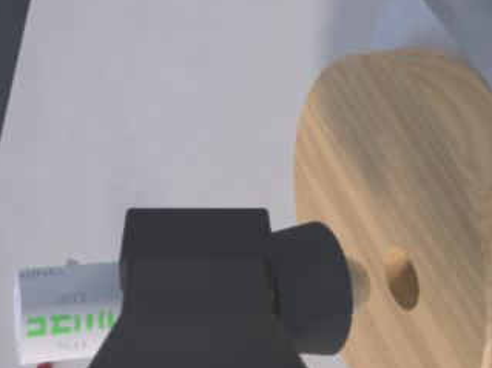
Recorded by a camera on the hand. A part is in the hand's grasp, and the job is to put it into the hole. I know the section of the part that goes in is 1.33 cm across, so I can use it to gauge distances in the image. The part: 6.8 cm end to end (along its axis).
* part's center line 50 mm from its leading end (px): [119, 306]
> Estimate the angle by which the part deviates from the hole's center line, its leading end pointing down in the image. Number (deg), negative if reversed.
5.8
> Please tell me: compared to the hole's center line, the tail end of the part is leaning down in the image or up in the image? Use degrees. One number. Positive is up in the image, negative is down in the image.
5.8
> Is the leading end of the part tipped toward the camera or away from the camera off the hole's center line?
away
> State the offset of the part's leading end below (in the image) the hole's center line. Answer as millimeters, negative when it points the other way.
-0.9
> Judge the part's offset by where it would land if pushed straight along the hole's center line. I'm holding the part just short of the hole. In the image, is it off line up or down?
up
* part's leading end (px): [359, 283]
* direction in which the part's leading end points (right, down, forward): [0.95, -0.03, 0.31]
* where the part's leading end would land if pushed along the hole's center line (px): [409, 272]
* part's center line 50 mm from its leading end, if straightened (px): [120, 335]
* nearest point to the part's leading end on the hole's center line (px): [351, 289]
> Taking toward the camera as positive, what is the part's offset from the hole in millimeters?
4.2 mm
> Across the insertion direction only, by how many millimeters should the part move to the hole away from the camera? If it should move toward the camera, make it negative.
+4.2 mm
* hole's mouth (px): [401, 278]
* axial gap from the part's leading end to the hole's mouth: 11.8 mm
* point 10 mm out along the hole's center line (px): [359, 288]
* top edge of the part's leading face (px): [355, 261]
